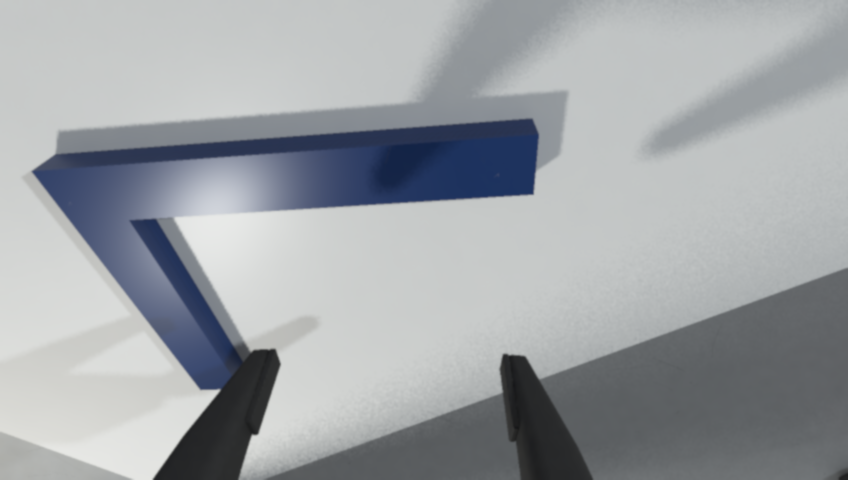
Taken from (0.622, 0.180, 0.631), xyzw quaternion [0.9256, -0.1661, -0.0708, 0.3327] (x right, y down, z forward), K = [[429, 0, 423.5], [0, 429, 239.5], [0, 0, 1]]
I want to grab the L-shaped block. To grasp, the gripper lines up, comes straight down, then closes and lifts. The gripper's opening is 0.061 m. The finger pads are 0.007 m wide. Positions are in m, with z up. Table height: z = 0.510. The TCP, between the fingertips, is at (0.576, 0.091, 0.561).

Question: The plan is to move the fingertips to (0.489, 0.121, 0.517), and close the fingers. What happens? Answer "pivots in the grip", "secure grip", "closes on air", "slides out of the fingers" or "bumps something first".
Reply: secure grip

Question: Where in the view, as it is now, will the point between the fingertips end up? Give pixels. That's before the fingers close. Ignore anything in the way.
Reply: (144, 252)

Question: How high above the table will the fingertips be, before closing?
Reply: 0.007 m
